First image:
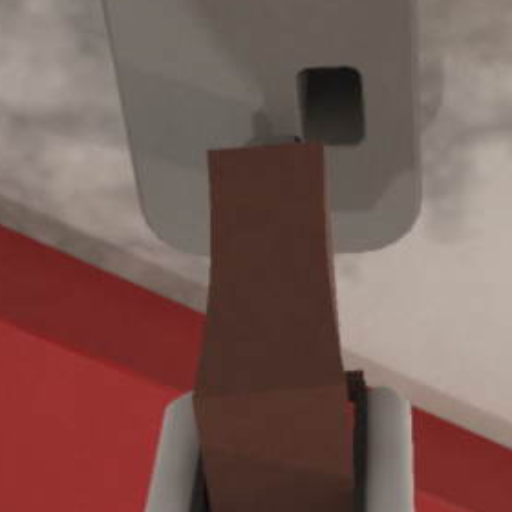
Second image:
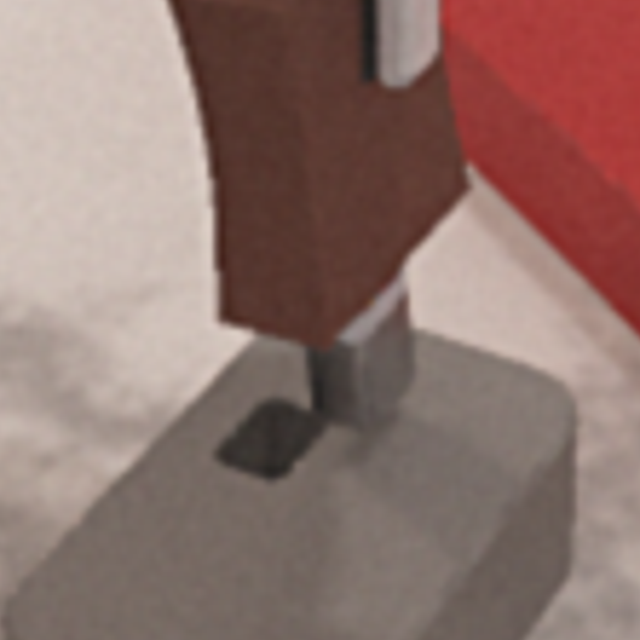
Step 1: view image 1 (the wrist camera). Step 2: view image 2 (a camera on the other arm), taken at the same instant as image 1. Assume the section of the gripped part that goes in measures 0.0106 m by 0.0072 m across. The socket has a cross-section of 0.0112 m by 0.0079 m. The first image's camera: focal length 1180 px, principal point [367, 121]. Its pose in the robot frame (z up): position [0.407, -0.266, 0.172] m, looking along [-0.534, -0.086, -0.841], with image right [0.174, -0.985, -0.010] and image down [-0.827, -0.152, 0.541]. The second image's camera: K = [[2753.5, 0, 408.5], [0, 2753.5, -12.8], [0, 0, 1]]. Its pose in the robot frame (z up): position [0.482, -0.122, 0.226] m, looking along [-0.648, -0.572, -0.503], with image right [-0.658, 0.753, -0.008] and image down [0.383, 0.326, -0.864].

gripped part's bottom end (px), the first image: [275, 166]
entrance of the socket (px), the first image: [330, 108]
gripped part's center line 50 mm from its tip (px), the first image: [284, 488]
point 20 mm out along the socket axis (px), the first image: [323, 208]
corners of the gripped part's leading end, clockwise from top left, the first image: [246, 137], [297, 132], [303, 193], [254, 198]
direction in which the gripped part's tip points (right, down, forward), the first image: [-0.08, -0.53, 0.85]
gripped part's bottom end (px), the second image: [366, 401]
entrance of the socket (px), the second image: [273, 437]
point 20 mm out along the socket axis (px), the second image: [266, 273]
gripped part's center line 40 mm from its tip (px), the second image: [322, 52]
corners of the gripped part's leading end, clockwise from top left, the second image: [361, 369], [414, 382], [371, 434], [317, 420]
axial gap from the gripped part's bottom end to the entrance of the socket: 2.6 mm
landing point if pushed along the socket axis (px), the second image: [366, 422]
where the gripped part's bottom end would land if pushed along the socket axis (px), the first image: [277, 153]
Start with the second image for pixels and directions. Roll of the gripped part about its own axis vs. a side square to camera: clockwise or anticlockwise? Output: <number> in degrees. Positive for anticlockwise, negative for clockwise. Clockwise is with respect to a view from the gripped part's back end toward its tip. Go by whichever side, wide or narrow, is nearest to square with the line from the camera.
-33.6
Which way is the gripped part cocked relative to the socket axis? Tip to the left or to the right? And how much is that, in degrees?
right, 4.9°
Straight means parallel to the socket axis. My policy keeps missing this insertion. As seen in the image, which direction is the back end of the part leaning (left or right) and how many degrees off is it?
Left, 4.9 degrees
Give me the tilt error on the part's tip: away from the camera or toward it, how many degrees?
Toward the camera, 2.2°
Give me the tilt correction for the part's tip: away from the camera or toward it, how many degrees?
Away from the camera, 2.2°
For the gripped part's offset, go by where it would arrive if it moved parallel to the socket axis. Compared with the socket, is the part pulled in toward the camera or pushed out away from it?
Pushed out
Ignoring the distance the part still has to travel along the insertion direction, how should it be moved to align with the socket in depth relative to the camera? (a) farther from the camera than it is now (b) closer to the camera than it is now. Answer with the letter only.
b
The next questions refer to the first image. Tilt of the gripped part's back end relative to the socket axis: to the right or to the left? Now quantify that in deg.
right, 5.1°
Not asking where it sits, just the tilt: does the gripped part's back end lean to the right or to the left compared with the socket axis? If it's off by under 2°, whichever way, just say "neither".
right
